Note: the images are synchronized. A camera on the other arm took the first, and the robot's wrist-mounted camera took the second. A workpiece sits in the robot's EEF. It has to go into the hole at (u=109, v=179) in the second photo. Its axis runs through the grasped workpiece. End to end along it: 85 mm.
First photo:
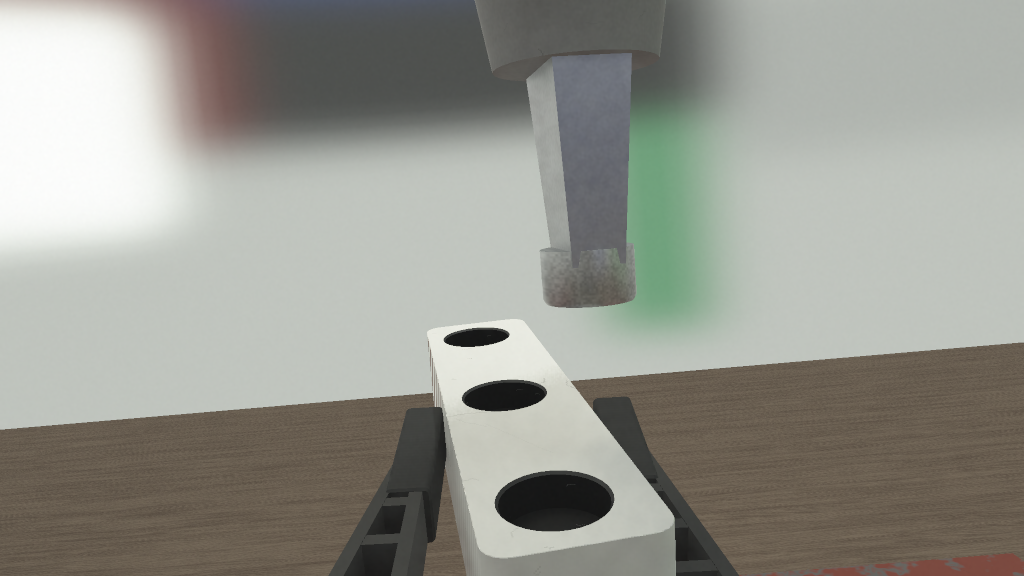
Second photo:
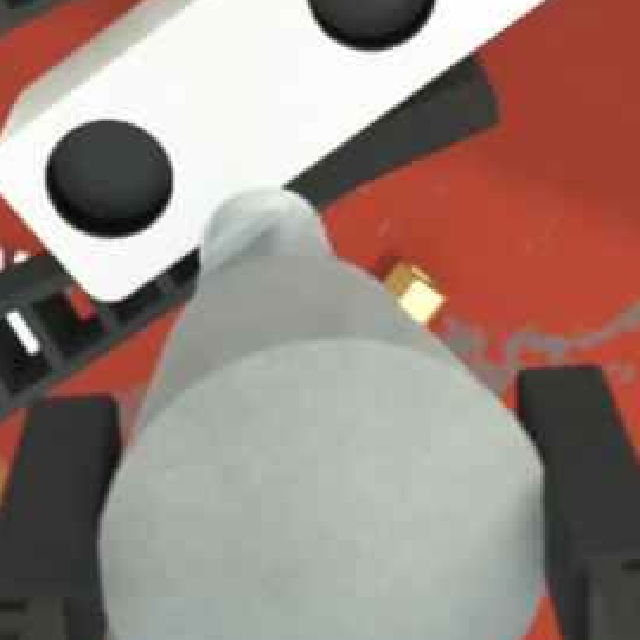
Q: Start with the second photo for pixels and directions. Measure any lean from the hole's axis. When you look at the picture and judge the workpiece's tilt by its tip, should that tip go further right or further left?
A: The tip should go further right.
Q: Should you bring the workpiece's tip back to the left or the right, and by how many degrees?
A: The right, 4°
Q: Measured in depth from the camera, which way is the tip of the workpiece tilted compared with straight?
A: Away from the camera
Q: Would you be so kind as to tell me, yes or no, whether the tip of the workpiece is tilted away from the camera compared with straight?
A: Yes
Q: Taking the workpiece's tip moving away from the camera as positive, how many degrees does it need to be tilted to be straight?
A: -3°
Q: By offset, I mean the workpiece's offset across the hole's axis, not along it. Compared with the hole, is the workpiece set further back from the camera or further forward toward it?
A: Further forward
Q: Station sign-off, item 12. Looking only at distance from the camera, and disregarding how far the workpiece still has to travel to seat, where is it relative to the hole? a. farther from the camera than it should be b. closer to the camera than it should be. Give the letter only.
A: b
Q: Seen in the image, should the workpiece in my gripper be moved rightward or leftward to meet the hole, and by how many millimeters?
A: Leftward, 24.4 mm
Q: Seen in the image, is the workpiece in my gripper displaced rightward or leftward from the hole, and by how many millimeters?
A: Rightward, 24.4 mm
